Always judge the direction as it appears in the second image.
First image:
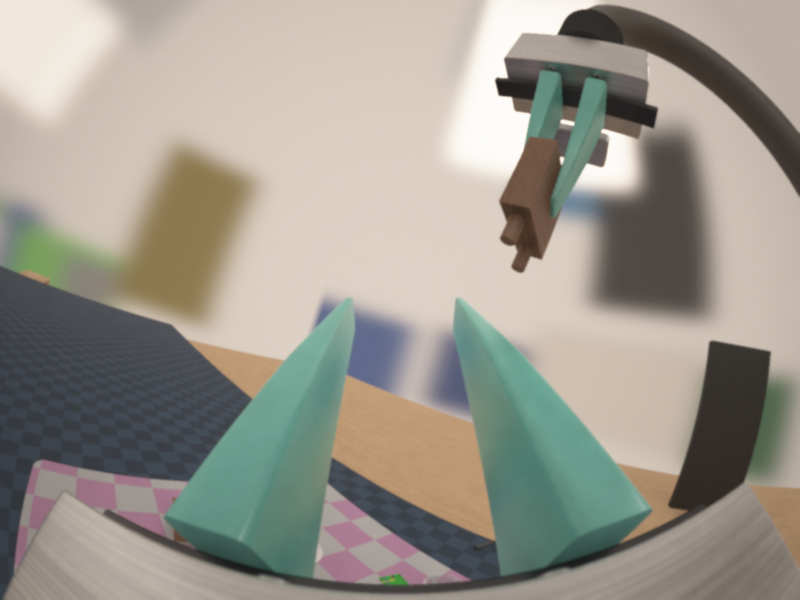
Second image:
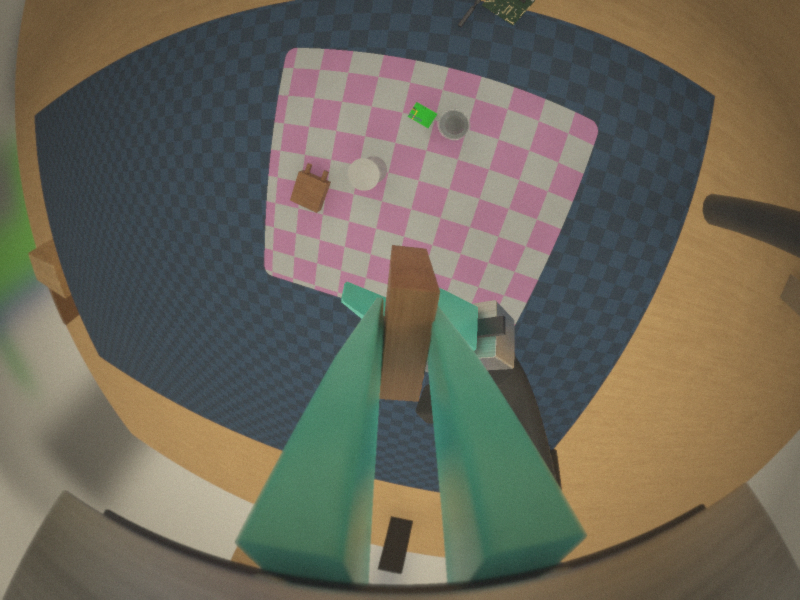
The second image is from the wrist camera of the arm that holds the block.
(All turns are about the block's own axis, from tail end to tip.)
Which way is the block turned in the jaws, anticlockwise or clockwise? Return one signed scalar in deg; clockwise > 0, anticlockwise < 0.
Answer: 6.5
